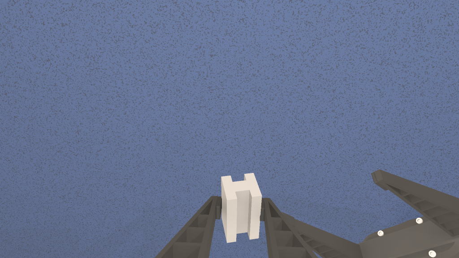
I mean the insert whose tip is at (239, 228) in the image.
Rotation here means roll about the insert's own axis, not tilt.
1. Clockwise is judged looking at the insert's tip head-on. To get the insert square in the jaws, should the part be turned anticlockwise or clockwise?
anticlockwise
